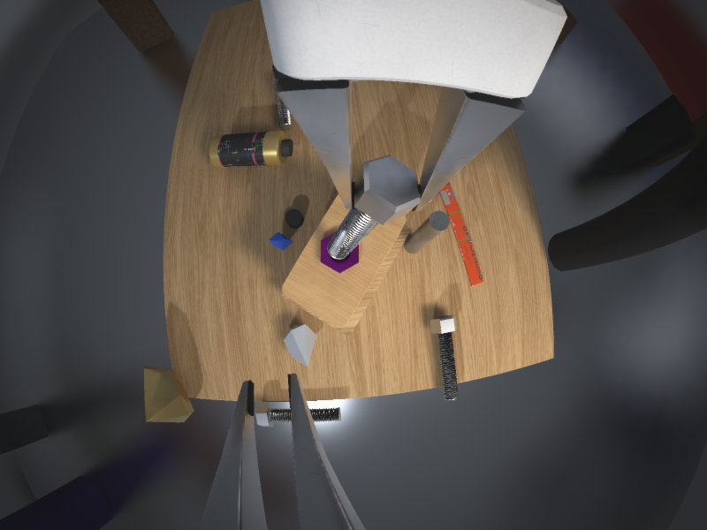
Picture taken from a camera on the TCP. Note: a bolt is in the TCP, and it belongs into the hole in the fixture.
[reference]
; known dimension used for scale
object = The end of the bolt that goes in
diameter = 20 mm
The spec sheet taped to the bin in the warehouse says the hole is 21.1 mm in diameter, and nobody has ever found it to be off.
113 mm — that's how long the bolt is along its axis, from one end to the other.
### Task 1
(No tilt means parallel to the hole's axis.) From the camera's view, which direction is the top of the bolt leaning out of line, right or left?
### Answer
Right

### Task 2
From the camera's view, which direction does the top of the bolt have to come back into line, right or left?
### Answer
Left

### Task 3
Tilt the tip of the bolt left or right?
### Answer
Right

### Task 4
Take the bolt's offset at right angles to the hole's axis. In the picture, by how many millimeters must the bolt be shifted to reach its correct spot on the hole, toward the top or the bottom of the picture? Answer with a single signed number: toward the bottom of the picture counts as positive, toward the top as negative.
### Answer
-2 mm

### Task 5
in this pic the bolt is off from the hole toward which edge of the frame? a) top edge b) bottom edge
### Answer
b

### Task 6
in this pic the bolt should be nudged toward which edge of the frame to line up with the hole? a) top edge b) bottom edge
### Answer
a

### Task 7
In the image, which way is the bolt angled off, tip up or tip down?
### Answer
Tip down

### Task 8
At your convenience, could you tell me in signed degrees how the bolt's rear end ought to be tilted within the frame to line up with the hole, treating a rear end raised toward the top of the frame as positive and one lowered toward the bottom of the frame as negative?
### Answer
-9°

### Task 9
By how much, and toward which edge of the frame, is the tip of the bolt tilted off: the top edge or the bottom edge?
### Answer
9° toward the bottom edge
